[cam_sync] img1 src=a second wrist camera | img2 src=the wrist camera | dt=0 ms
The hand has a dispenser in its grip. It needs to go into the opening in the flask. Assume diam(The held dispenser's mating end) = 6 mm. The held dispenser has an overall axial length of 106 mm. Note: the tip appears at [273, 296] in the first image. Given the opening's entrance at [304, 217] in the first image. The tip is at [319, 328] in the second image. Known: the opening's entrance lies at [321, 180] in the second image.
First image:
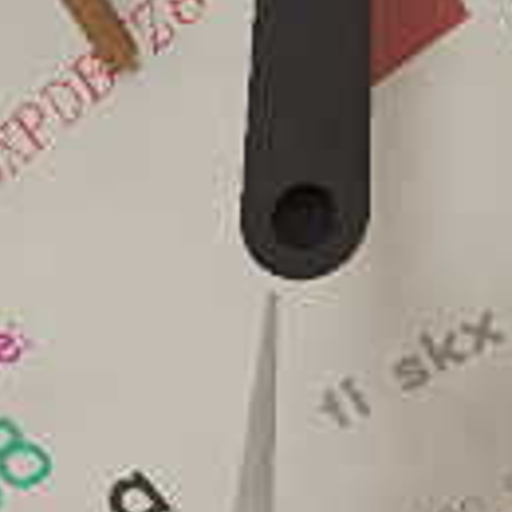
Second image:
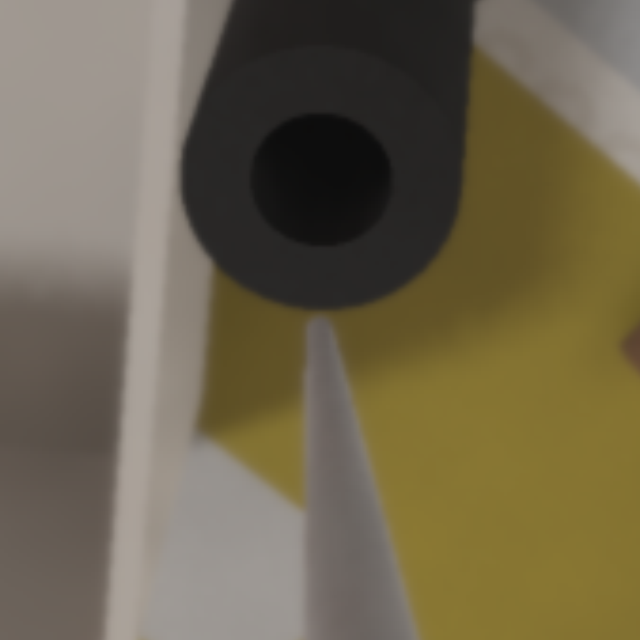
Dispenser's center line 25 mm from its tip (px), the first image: [255, 492]
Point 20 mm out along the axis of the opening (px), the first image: [299, 345]
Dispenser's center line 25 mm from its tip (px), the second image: [350, 569]
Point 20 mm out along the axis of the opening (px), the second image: [291, 331]
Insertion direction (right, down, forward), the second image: [-0.07, -0.30, 0.95]
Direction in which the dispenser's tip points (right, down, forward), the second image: [-0.18, -0.30, 0.94]
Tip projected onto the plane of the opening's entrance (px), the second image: [336, 233]
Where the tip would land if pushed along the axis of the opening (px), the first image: [277, 217]
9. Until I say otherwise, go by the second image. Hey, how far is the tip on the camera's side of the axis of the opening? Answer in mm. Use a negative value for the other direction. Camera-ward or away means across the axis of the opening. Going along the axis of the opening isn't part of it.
-2.7
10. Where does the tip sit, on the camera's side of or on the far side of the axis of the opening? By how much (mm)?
Far side, 2.7 mm
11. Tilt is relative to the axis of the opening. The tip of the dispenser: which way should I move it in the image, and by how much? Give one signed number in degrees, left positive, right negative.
-7°
